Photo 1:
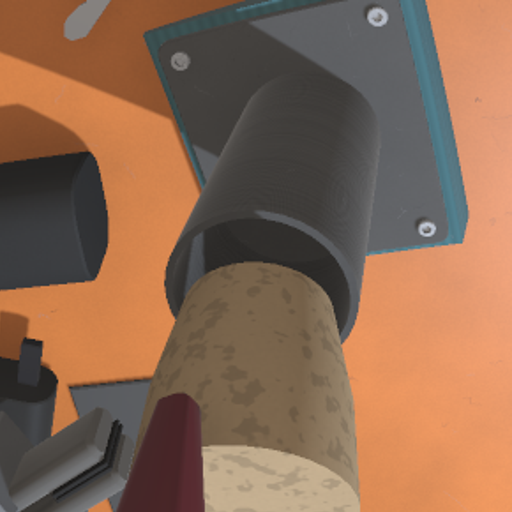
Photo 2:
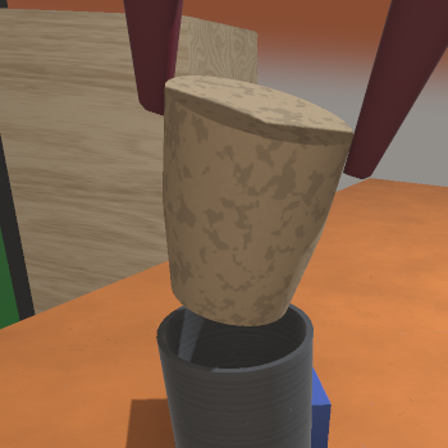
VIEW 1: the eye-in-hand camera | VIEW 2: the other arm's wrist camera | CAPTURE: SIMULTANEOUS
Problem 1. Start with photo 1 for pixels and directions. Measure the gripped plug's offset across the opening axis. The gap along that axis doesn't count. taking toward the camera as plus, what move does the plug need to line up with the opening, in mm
-1.8 mm

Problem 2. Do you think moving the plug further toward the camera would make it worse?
Yes

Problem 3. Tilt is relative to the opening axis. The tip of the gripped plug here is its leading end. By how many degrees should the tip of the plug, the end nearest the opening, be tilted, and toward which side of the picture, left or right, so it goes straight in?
8.6° to the right

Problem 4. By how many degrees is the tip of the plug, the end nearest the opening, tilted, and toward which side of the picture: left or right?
8.6° to the left

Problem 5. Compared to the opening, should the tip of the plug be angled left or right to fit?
Right.

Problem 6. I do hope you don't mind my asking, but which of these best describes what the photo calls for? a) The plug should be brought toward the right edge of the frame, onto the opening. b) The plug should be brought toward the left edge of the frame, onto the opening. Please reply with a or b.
b

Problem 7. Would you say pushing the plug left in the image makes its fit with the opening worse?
No

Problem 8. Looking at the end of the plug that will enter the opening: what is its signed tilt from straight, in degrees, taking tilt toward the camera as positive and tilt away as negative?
9.9°

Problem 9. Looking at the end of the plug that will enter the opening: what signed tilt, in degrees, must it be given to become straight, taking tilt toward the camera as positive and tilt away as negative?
-9.9°
